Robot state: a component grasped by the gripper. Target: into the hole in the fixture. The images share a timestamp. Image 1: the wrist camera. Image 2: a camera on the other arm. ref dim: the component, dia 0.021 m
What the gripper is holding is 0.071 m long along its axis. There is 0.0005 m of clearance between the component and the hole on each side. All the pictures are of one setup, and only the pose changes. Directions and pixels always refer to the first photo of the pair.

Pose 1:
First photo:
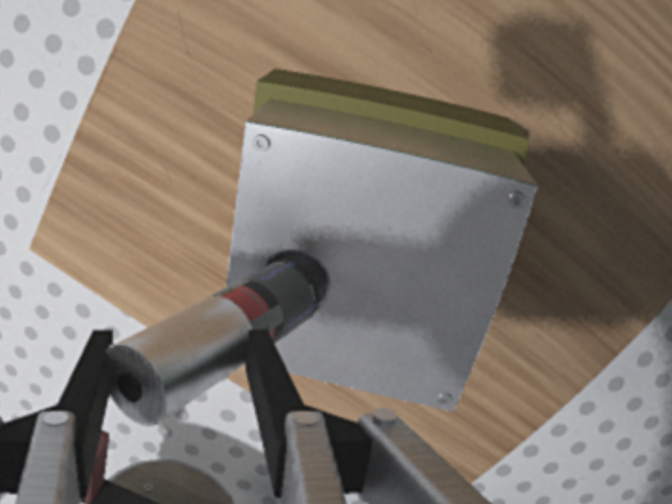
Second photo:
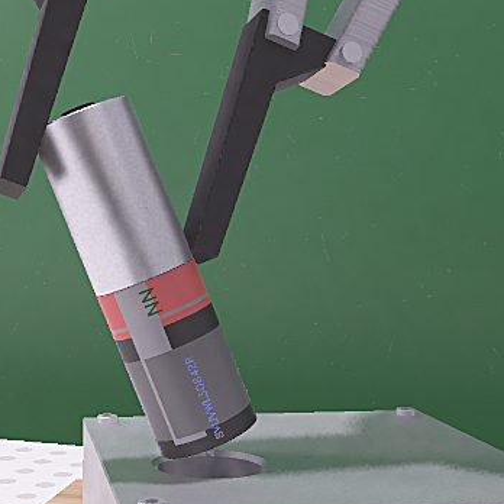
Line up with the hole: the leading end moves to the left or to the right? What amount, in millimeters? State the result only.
Right, 0.2 mm

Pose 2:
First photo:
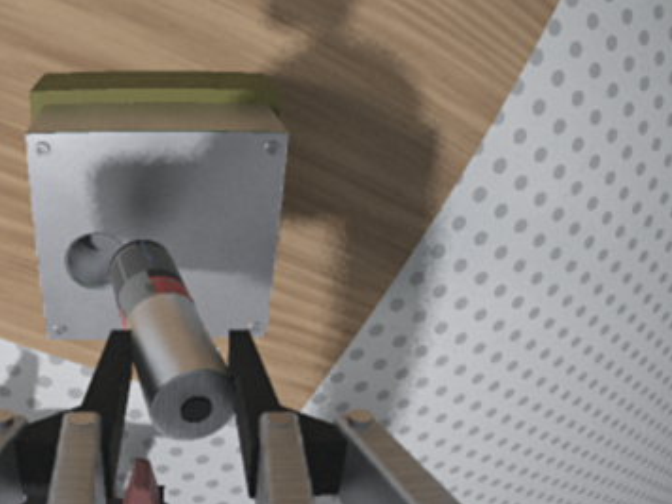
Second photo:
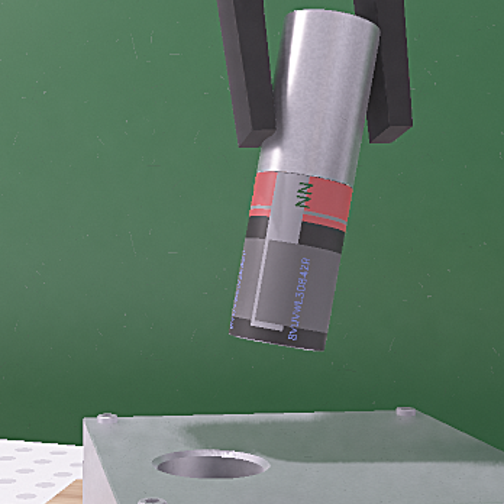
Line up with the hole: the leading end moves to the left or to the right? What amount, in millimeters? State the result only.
Left, 15.2 mm

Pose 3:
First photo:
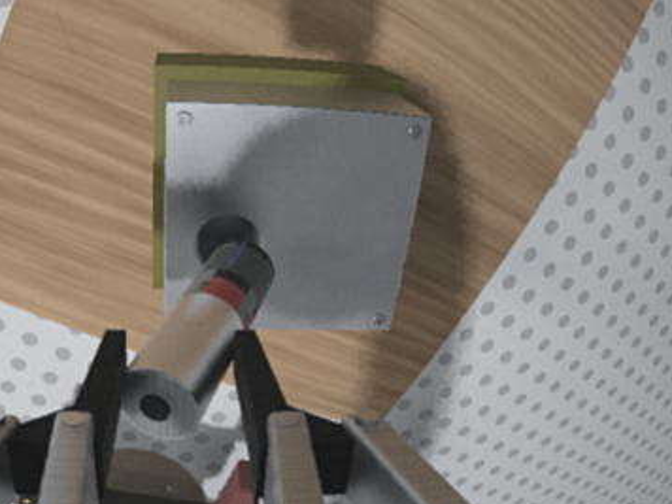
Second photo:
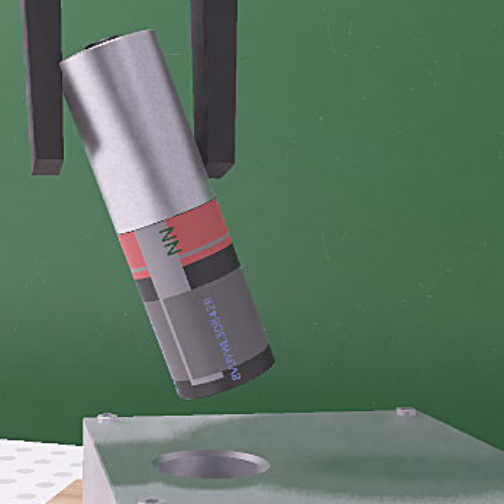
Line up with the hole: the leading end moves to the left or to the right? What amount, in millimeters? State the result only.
Left, 3.1 mm

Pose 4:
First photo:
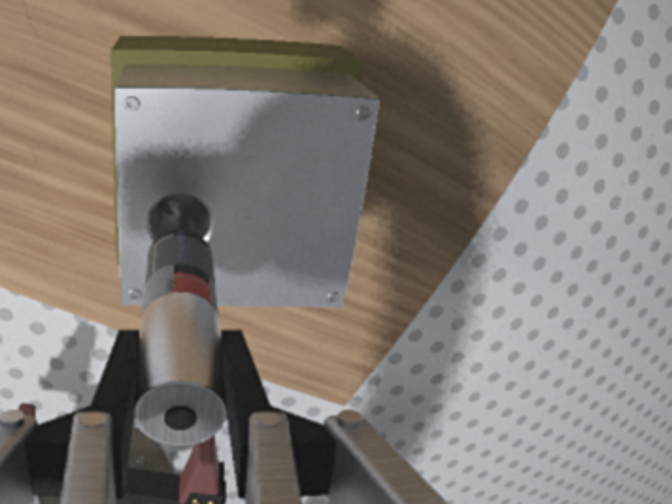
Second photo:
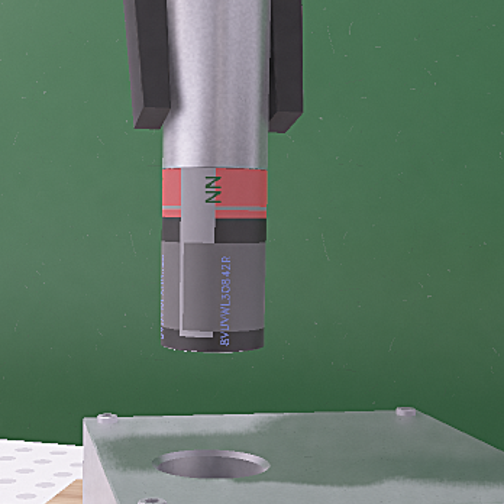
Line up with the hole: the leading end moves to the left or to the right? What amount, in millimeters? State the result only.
0.0 mm
